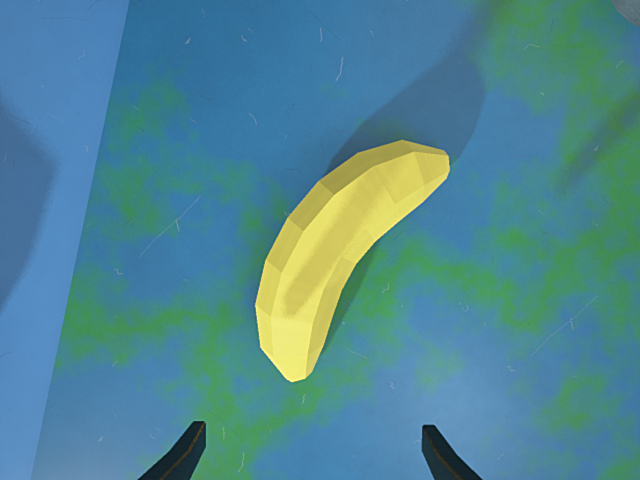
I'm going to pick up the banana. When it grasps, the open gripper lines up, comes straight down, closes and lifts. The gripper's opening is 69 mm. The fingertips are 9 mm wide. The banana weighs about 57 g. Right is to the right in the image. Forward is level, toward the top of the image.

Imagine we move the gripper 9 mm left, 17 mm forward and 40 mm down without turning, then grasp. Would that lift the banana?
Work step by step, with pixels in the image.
Open fingertips: (210, 341) and (376, 344)
Their height above the table: 9 mm
Way in: clear.
The fingers overlap it by 15 mm from their tips.
Width at the pads: 26 mm
Once gripped, the pads press on it about 10° from head-on.
Weight: about 57 g
Center of mass: (333, 248), 44 mm horizontally from the middle of where it's gripped
The pads can hold that.
Answer: Yes.

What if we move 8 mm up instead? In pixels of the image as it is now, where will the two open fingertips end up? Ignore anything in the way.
(198, 449) and (428, 452)
